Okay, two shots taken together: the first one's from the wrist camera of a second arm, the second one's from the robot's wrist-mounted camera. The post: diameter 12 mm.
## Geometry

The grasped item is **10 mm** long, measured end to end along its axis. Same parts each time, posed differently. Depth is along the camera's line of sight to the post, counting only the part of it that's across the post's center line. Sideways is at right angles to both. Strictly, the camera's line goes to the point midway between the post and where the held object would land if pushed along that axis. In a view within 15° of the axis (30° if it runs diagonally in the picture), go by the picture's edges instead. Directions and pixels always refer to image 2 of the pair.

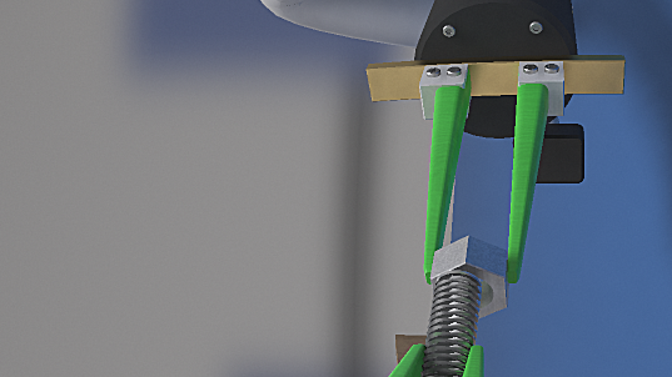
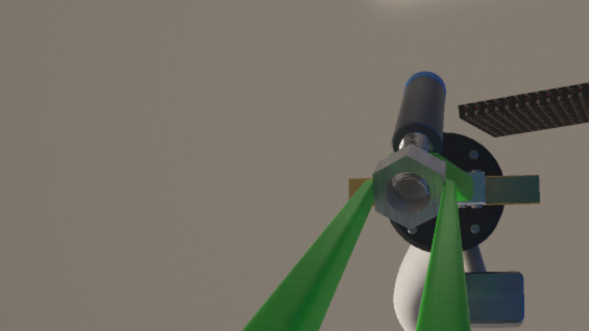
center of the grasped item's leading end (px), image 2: (412, 179)

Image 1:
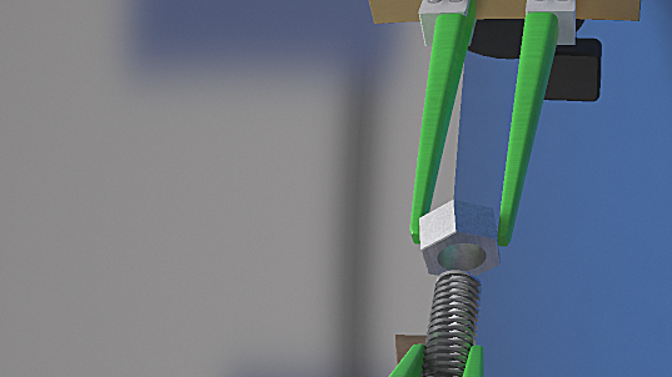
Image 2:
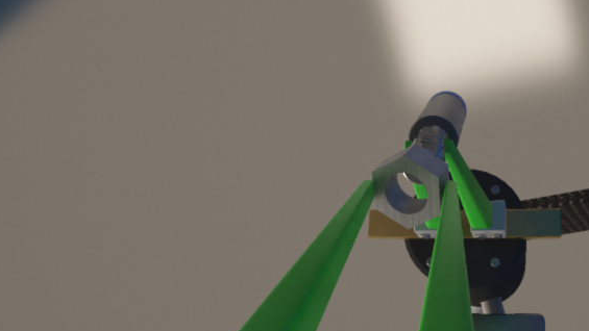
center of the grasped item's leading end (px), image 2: (417, 179)

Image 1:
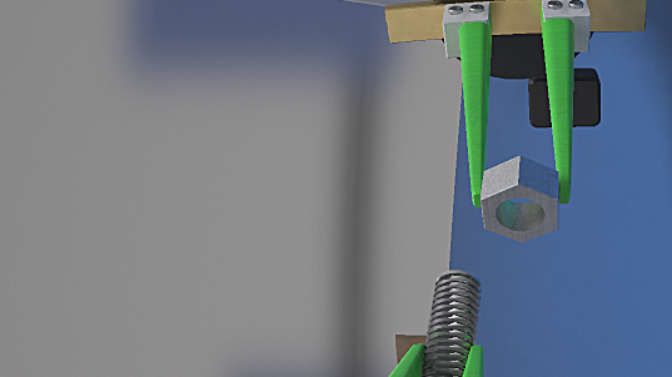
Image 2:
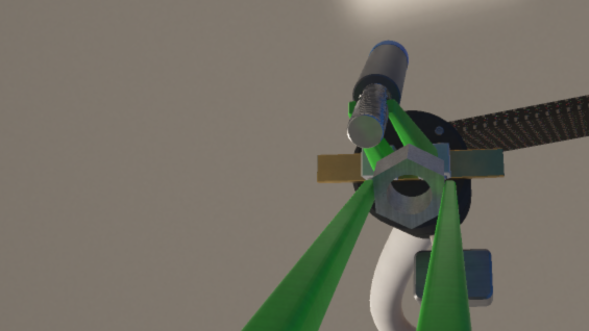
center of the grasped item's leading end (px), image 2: (411, 177)
